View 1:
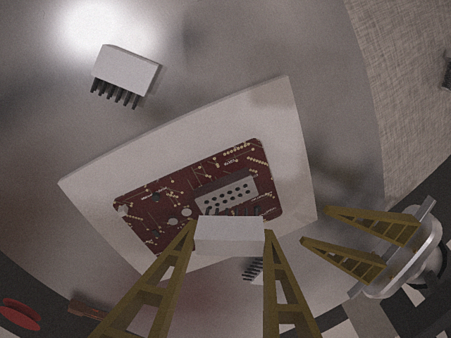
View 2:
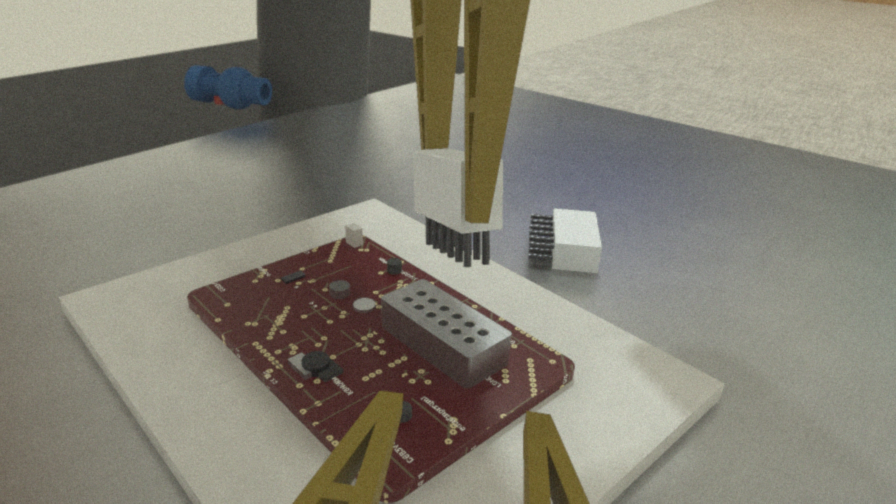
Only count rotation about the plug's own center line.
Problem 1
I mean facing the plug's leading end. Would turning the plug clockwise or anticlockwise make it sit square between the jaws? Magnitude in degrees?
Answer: Anticlockwise, 6°
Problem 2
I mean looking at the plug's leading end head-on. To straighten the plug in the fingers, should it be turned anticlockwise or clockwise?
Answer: Anticlockwise
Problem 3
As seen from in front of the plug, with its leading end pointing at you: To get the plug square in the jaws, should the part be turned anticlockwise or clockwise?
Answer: Anticlockwise
